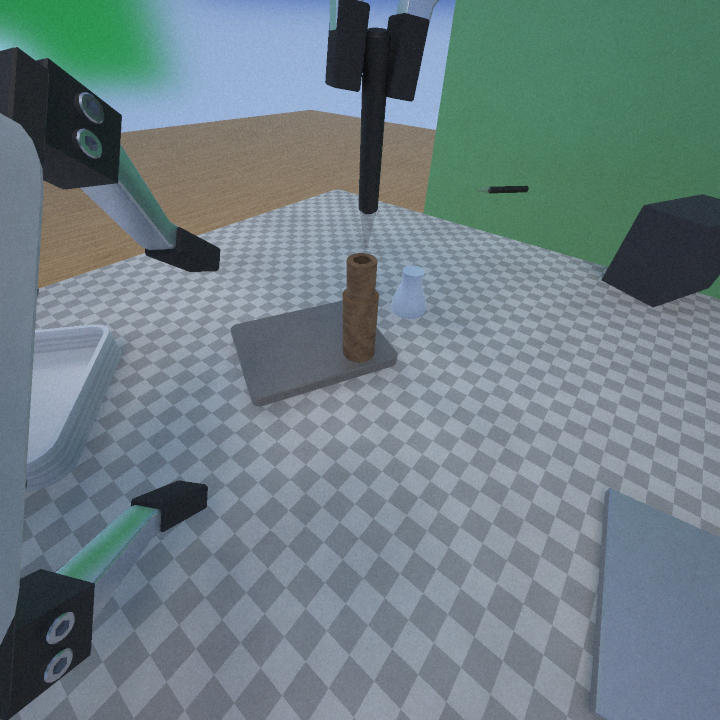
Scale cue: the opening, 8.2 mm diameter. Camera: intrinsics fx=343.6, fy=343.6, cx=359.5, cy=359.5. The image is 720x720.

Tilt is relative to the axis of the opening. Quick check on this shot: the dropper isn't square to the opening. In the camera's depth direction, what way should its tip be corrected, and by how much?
Toward the camera, 11°

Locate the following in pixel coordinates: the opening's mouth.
[362, 259]

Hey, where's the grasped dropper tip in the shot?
[366, 247]

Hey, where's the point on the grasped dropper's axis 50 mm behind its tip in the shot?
[372, 121]

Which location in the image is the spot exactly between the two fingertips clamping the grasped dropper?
[369, 92]

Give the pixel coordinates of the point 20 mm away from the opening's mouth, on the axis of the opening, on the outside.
[363, 216]

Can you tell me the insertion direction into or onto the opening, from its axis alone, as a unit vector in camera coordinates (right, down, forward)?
[-0.03, 0.74, 0.68]

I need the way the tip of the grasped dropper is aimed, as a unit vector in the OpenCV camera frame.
[-0.03, 0.60, 0.80]

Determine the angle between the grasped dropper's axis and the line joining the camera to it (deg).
55°

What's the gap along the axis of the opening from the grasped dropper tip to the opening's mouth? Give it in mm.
6.1 mm

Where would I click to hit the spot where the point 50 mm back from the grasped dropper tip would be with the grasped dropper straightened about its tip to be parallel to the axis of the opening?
[372, 114]

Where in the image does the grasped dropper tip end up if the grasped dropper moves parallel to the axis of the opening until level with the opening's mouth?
[365, 259]

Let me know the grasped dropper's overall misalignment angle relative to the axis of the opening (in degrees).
11°
